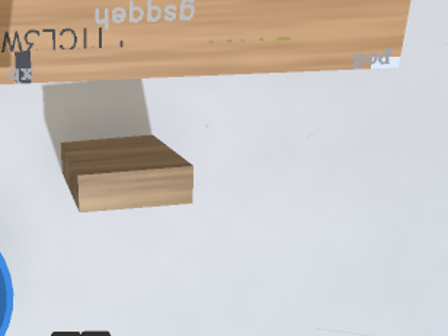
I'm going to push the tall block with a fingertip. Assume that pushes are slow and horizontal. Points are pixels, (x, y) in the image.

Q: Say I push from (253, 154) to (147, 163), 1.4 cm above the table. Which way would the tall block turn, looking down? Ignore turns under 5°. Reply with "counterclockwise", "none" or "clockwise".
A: none
